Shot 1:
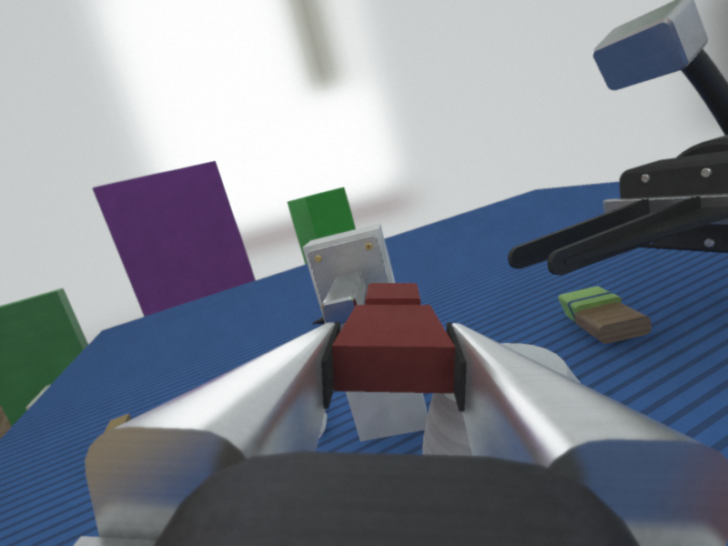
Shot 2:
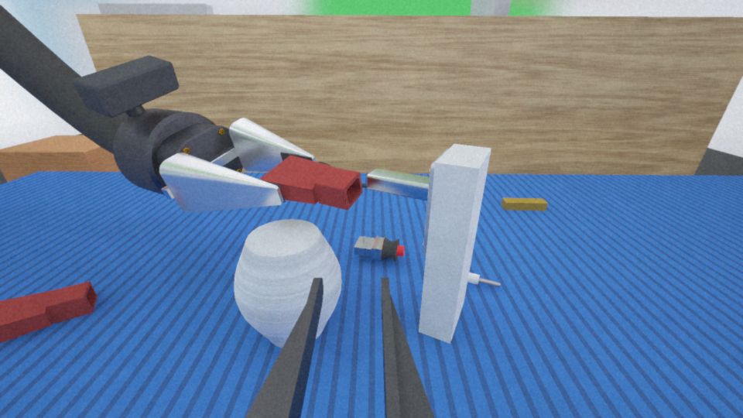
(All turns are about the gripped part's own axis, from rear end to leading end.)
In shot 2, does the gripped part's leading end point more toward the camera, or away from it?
toward

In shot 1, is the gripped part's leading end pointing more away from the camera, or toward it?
away
